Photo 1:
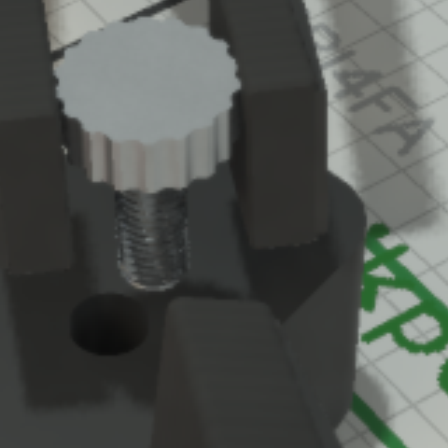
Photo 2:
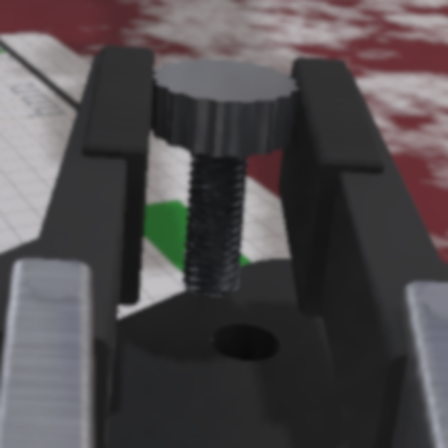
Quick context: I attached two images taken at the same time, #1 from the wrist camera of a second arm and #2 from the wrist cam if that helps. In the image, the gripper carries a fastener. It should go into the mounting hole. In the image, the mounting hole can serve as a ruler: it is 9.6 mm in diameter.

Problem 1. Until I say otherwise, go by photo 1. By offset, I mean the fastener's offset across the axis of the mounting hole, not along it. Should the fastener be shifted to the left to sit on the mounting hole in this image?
Yes
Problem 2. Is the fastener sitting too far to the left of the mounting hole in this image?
No
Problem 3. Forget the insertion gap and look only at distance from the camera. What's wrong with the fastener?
Too far from the camera.
